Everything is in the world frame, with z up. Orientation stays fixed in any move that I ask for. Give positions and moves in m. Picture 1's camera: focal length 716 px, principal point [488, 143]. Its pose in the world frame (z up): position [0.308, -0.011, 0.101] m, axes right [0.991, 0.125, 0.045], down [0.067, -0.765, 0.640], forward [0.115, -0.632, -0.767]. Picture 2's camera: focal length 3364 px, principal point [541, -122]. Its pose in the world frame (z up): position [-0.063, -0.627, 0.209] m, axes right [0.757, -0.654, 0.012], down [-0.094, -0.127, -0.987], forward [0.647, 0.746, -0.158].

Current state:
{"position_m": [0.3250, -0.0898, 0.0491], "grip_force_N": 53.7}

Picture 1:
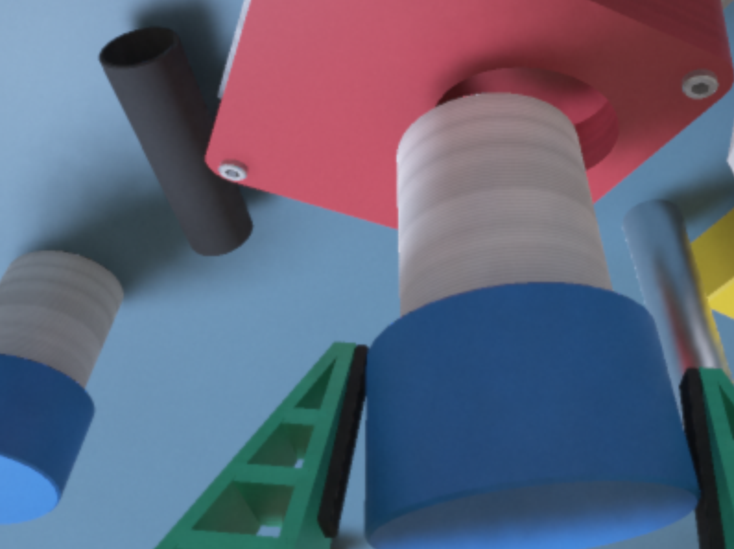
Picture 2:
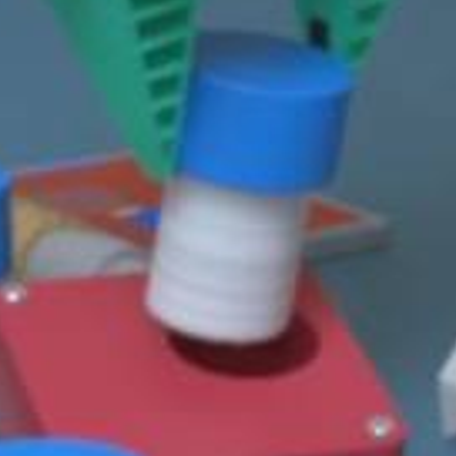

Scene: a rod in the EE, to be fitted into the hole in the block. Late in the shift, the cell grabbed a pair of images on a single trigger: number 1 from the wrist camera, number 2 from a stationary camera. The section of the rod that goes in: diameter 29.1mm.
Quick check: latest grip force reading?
53.7 N
